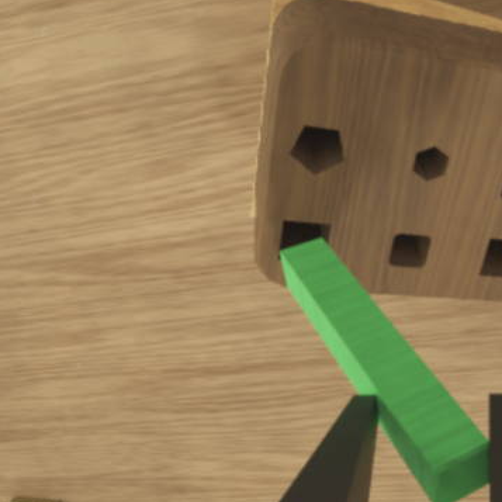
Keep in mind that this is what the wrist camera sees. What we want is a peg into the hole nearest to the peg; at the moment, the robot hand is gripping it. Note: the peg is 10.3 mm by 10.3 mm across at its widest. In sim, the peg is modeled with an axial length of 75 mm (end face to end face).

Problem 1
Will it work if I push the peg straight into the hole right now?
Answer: No. Swing the peg's back end 17° left, pivoting on its tip. Twist it 16° clockwise, as seen from its back end. Shift the peg 0.6 mm right. Then slide it straight in.

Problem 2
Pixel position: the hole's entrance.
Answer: [304, 242]

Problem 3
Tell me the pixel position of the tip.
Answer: [303, 261]

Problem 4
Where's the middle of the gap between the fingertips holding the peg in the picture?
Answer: [433, 403]

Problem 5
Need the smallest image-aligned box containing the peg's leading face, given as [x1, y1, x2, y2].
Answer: [281, 239, 324, 282]

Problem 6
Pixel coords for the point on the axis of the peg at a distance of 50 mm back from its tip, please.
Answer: [396, 386]

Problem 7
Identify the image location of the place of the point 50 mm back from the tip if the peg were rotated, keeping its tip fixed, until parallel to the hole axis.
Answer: [316, 411]

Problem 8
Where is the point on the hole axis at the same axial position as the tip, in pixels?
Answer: [306, 261]

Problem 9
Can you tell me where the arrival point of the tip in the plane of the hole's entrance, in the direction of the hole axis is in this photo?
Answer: [302, 242]
